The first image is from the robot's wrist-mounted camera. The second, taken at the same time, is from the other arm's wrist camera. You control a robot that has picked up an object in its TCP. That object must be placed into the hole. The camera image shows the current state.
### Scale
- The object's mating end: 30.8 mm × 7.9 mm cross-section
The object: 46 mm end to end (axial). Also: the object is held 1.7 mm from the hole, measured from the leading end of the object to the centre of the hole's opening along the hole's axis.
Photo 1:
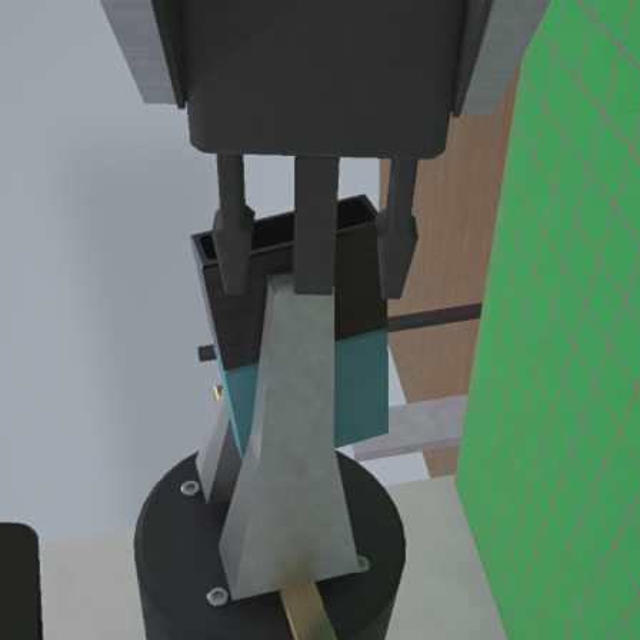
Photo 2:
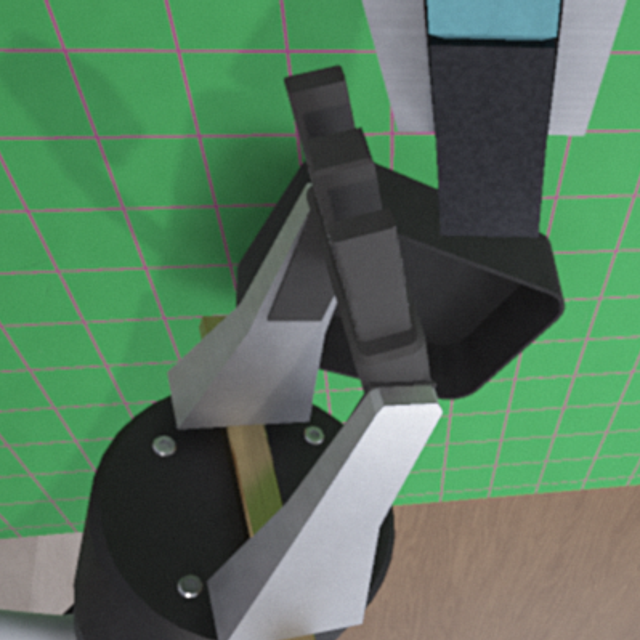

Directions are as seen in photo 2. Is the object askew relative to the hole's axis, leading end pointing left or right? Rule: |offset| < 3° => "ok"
ok

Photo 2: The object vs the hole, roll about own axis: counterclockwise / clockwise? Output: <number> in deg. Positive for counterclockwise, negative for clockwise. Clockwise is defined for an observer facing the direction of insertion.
-19
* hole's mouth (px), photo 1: [287, 228]
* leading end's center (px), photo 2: [337, 148]
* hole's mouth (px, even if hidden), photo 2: [491, 135]
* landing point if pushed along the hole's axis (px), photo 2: [335, 138]
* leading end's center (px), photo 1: [313, 282]
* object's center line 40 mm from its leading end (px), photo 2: [375, 317]
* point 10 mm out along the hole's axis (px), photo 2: [490, 195]
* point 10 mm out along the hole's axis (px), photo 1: [281, 178]
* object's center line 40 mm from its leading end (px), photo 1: [321, 16]

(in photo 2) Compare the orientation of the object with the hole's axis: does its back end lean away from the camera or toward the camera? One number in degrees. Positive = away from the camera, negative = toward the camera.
6

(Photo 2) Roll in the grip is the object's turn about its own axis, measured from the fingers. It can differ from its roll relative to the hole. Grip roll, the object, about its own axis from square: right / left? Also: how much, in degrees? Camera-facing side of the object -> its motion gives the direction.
0°
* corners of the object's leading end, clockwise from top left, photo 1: [229, 266], [398, 271], [401, 299], [224, 294]
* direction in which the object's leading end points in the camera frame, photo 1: [-0.02, 0.74, 0.68]
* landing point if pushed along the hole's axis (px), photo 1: [314, 290]

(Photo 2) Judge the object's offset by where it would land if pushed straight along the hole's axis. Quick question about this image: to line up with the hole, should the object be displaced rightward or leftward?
It should be displaced rightward.
